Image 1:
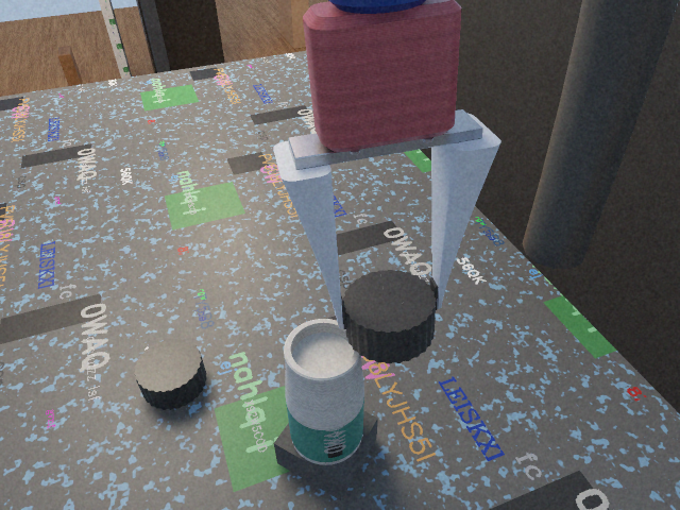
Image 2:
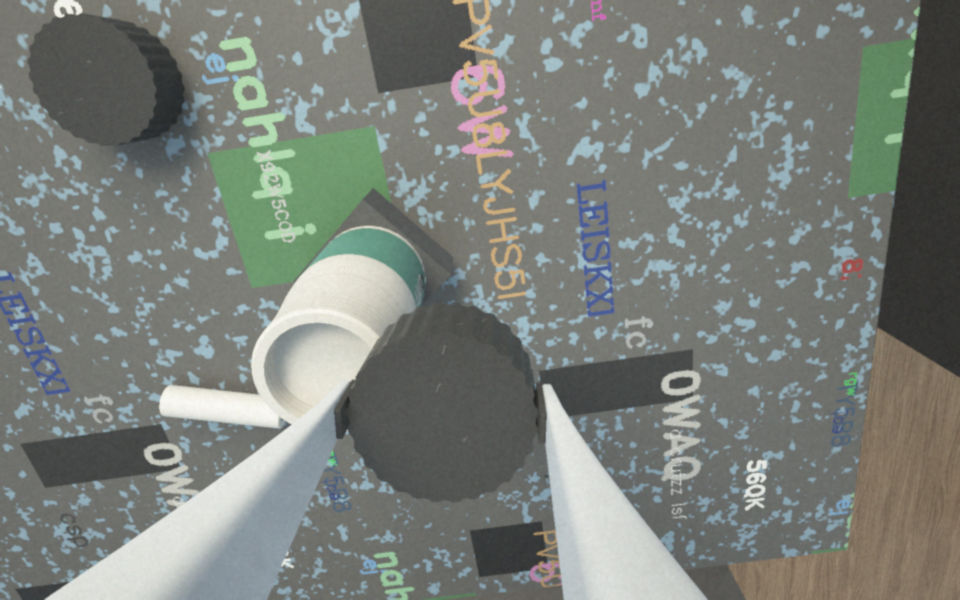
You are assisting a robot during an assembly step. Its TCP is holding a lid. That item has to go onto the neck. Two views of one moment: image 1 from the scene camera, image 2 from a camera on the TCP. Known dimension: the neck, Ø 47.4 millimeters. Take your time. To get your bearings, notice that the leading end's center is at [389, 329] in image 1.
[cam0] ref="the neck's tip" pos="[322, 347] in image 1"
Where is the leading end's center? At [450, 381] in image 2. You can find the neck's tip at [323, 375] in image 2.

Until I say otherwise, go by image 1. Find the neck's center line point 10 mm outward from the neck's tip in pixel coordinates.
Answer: [322, 336]
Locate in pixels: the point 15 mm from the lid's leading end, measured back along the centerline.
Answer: [389, 312]
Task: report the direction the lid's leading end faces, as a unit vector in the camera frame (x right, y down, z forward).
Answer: [0.08, 0.79, 0.61]
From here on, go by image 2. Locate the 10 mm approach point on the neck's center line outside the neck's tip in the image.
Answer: [315, 391]
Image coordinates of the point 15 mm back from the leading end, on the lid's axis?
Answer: [445, 403]
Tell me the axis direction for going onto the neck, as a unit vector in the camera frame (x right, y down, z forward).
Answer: [-0.01, -0.38, 0.93]
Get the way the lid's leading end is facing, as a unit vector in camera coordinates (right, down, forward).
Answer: [0.04, -0.30, 0.95]
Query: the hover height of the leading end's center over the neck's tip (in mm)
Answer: 4.5
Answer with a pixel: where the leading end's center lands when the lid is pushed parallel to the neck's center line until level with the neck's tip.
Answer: [450, 374]
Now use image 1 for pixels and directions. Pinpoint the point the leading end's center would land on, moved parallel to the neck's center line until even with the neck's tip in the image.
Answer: [389, 334]
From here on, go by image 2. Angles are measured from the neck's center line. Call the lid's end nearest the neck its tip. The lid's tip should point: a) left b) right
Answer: a
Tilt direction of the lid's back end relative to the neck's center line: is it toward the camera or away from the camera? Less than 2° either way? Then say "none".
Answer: Toward
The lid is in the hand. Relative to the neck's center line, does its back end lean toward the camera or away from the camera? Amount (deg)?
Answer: 4° toward
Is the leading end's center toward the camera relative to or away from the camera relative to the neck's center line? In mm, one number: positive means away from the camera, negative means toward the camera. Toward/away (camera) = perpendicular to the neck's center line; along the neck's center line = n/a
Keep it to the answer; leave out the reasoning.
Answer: -13.0
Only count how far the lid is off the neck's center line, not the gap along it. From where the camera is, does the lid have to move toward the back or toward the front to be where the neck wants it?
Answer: back
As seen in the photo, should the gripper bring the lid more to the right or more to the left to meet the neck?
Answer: It should bring it more to the left.
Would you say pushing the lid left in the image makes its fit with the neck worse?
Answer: No
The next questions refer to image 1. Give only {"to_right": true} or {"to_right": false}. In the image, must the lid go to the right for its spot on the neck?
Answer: {"to_right": false}
